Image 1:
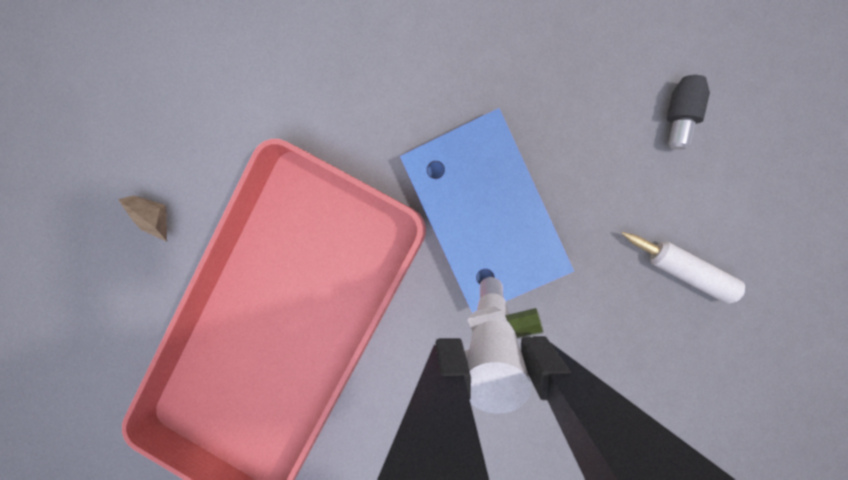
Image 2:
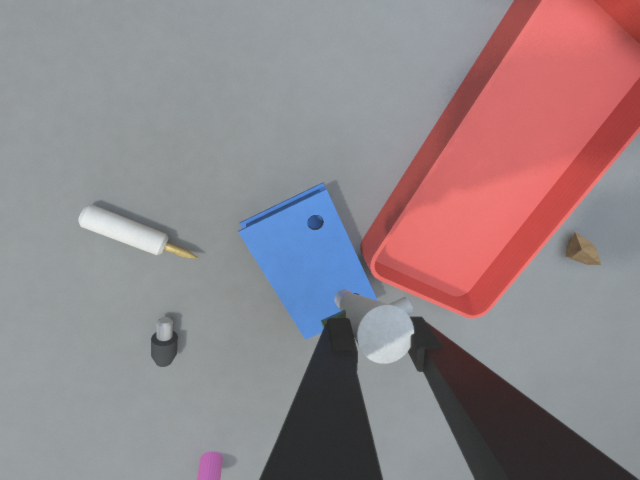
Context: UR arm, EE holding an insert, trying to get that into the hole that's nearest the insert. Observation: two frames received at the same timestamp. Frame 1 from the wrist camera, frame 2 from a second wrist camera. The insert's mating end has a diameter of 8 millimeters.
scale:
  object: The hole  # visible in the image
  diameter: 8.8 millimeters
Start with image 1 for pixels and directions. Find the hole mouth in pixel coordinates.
(485, 277)
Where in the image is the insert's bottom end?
(491, 285)
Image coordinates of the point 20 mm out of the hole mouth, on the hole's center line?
(488, 283)
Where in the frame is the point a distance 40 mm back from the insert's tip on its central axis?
(495, 363)
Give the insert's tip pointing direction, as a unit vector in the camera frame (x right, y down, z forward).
[0.12, -0.43, 0.89]
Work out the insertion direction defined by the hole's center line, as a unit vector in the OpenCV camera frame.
[0.09, -0.05, 0.99]
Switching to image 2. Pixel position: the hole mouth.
(315, 222)
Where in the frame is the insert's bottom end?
(343, 298)
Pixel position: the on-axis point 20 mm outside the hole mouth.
(320, 237)
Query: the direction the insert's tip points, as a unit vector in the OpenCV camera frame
[-0.17, -0.04, 0.99]
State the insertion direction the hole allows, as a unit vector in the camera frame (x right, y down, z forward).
[-0.13, -0.42, 0.90]
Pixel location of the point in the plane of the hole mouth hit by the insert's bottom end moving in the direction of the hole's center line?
(319, 231)
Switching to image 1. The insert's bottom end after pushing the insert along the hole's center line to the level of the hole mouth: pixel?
(480, 266)
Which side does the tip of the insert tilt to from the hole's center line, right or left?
Right
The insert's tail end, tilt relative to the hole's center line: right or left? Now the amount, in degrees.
Left, 2°
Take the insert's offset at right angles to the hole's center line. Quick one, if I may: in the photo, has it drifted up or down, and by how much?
Up, 6.0 mm
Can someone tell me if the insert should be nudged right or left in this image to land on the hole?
It should be nudged right.
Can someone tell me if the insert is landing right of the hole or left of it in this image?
It's landing left of it.
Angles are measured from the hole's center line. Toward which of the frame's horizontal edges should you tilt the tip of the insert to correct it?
Toward the bottom edge
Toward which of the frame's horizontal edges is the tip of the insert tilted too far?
Toward the top edge
